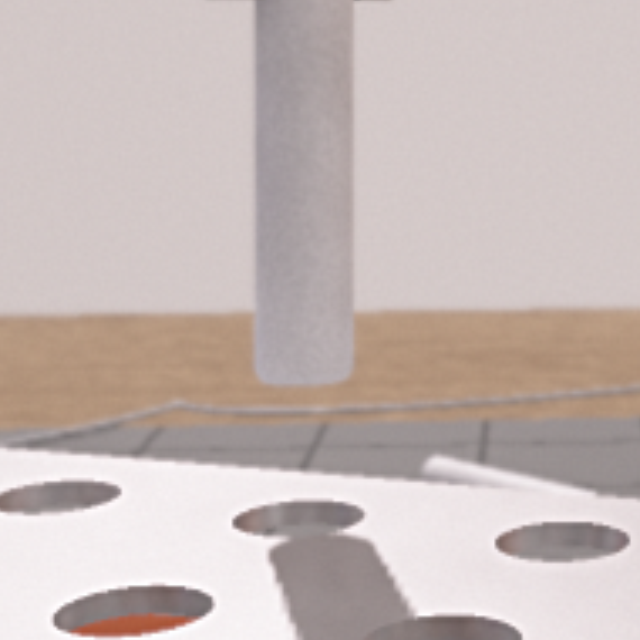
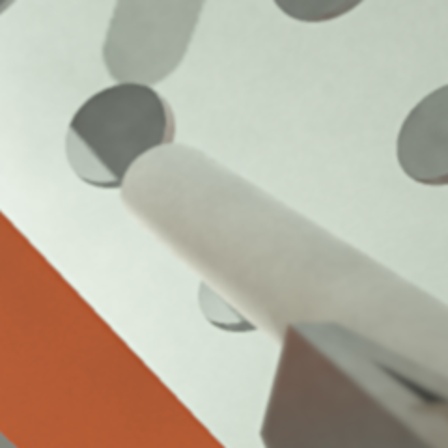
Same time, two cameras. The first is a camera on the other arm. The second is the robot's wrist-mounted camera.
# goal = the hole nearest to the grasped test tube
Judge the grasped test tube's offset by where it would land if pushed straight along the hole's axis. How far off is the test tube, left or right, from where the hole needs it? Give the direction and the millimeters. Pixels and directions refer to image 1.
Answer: 1 mm right
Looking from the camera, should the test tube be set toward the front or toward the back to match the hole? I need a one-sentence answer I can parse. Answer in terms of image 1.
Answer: It should be set toward the front.
